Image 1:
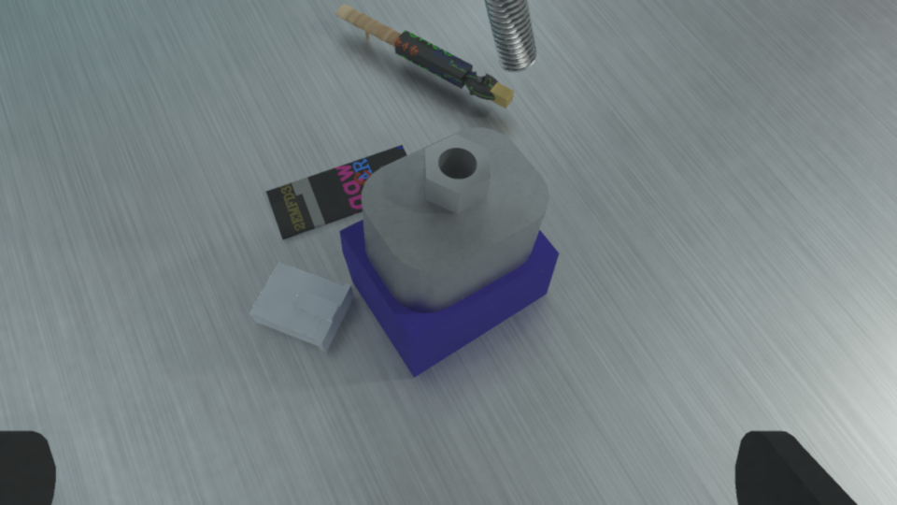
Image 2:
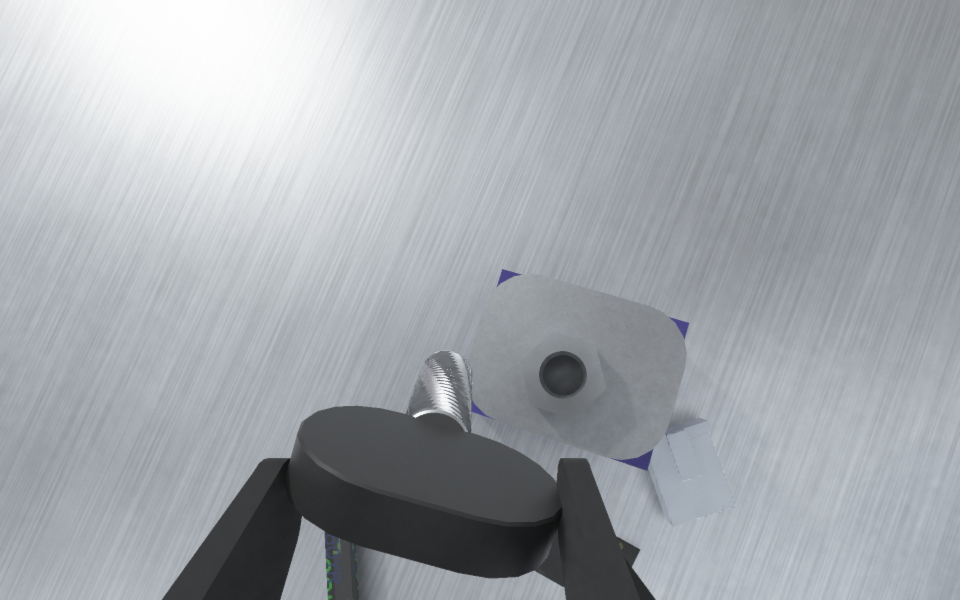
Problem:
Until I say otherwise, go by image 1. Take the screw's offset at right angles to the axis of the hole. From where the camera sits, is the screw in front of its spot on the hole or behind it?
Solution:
behind

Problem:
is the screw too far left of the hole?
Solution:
no

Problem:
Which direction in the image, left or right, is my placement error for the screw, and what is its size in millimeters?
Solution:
Right, 11 mm

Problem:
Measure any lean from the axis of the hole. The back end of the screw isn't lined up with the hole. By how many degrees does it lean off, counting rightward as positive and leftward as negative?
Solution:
-18.1°
